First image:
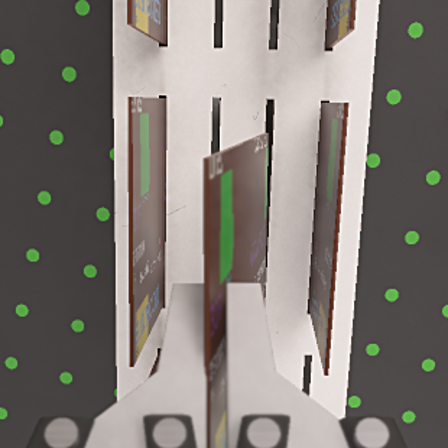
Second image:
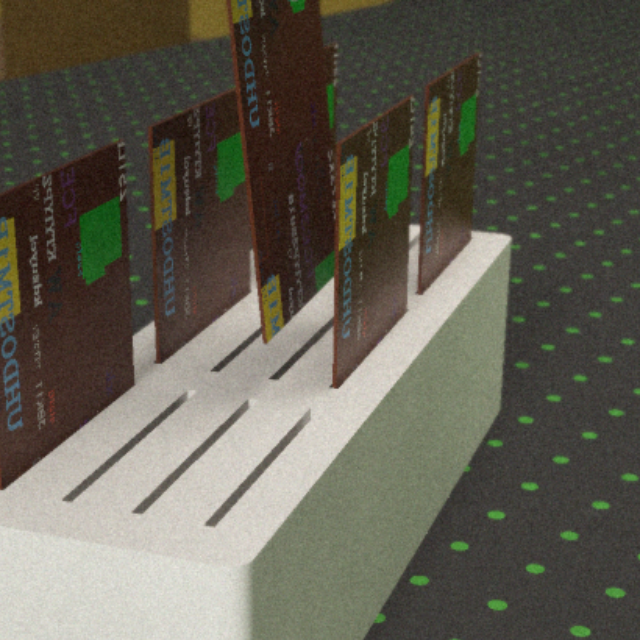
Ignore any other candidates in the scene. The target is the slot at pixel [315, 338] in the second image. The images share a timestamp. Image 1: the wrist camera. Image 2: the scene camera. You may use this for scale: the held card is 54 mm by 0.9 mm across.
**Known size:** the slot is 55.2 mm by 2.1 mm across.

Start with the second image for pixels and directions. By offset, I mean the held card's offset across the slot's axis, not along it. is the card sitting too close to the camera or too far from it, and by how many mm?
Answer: too close to the camera, 6.9 mm
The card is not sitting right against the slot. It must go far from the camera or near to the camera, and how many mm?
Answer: Far from the camera, by 6.9 mm.
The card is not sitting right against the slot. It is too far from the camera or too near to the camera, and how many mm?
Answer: Too near to the camera, by 6.9 mm.
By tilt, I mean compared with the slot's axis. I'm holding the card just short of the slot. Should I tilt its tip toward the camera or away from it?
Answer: Away from the camera.
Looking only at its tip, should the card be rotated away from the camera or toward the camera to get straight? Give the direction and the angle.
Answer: Away from the camera, 1.6°
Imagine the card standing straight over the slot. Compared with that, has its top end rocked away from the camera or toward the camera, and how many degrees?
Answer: Away from the camera, 1.6 degrees.
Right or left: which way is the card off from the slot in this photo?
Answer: It's off to the left.
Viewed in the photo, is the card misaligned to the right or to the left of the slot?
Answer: Left
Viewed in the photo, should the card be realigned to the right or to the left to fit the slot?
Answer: Right
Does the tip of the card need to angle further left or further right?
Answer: Further left
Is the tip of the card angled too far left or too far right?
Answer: Too far right
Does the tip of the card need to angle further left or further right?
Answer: Further left
